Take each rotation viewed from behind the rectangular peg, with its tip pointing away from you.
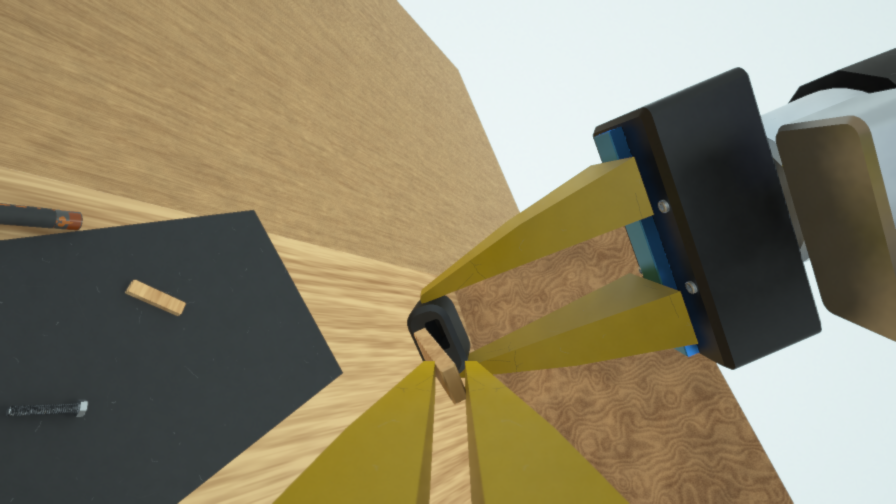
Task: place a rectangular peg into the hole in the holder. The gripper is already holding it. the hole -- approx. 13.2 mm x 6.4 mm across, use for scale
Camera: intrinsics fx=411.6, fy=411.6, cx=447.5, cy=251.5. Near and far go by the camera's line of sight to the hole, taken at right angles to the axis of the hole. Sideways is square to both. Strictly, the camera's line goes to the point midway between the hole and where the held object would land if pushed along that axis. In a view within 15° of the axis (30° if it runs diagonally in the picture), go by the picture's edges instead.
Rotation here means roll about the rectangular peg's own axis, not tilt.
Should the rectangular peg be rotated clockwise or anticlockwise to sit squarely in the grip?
Clockwise
